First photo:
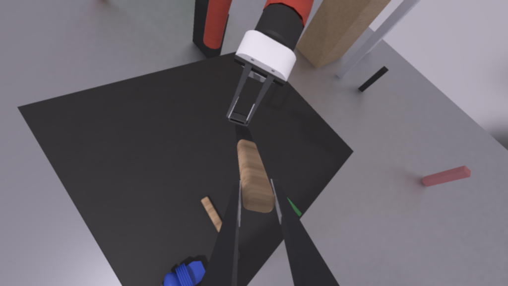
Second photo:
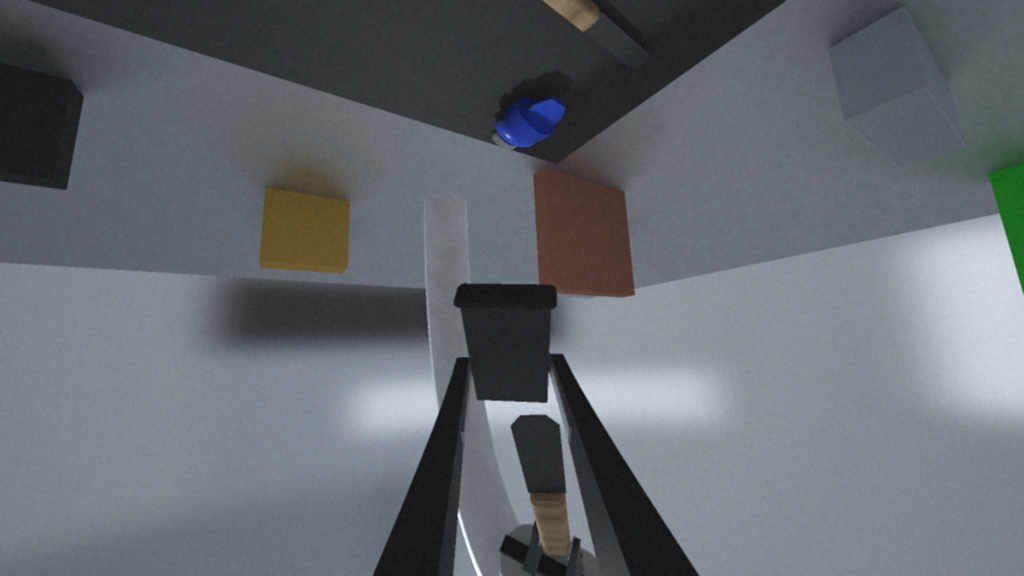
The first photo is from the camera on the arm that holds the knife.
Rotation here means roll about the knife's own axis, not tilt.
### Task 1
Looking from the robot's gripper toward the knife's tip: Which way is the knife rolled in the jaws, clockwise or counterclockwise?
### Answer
clockwise
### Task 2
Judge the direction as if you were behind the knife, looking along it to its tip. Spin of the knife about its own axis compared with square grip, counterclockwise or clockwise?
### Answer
clockwise
